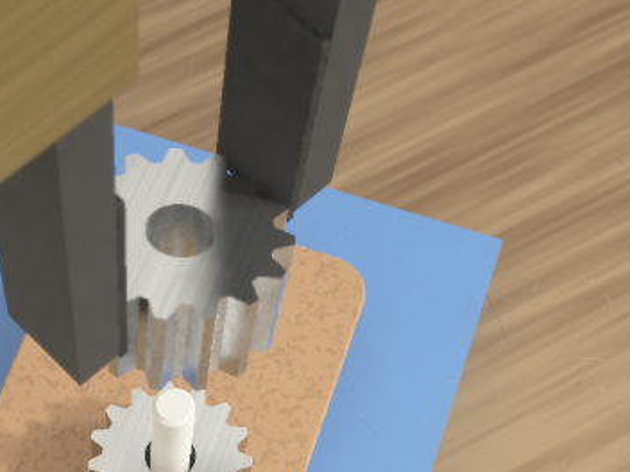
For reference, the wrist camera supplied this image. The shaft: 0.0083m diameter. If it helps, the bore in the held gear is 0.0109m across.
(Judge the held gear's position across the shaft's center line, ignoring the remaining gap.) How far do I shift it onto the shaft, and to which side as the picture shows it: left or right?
1.1 mm to the right
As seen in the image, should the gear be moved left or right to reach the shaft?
Right
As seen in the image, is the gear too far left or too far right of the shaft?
Too far left
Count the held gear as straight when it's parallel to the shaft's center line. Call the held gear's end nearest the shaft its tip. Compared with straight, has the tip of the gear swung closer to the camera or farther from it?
closer
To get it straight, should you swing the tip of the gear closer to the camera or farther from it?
farther
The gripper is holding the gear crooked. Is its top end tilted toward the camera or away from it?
away
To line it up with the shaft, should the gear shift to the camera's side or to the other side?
the camera's side
